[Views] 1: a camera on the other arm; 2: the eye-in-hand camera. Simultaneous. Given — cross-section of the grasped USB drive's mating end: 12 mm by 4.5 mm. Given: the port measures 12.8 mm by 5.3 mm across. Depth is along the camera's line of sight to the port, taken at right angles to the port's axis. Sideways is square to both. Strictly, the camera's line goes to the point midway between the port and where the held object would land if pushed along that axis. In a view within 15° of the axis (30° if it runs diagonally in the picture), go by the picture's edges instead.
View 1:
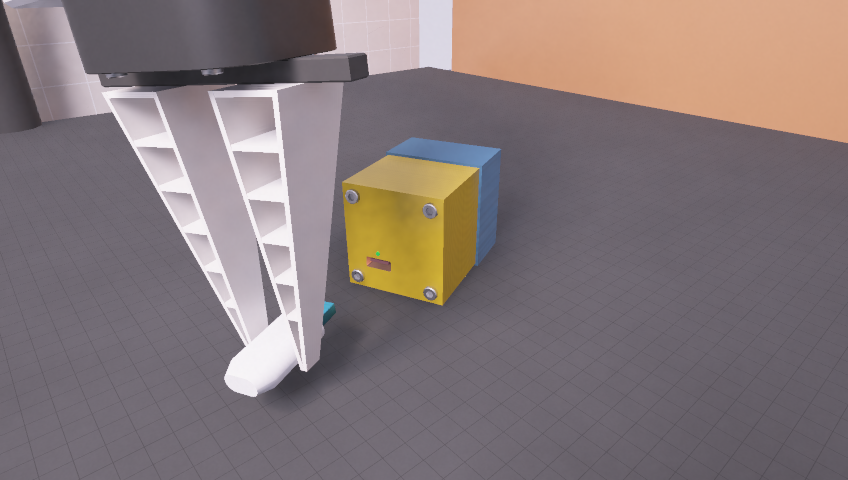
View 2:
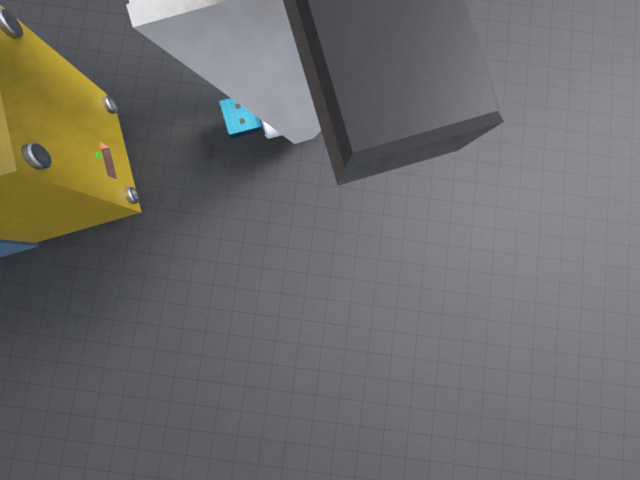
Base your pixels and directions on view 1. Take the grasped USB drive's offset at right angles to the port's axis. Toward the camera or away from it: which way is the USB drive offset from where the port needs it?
Toward

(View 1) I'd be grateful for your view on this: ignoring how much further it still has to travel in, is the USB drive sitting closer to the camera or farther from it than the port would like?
closer

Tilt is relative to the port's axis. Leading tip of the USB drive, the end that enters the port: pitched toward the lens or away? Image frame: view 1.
Toward the lens

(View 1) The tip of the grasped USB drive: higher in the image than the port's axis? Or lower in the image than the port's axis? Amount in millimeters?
2.8 mm higher

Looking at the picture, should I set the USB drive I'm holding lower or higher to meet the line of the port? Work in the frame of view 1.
lower

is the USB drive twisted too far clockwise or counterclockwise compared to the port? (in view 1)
counterclockwise

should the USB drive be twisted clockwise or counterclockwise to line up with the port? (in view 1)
clockwise

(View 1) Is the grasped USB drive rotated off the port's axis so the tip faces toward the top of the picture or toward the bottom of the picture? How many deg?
2 deg up

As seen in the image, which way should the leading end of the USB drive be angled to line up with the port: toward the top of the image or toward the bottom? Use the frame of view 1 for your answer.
bottom
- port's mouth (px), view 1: (378, 264)
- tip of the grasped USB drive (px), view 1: (322, 305)
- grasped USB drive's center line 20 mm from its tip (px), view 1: (290, 336)
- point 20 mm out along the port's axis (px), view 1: (355, 285)
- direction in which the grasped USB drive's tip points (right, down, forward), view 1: [0.41, -0.46, 0.79]
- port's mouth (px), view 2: (108, 161)
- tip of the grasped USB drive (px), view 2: (224, 120)
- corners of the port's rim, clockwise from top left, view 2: (99, 141), (109, 147), (117, 180), (107, 175)
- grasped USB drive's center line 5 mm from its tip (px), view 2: (239, 116)
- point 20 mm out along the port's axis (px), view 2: (164, 145)
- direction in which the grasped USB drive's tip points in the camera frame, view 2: [-0.95, 0.28, -0.09]
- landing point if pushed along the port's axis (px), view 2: (99, 155)
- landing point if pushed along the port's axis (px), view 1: (379, 255)
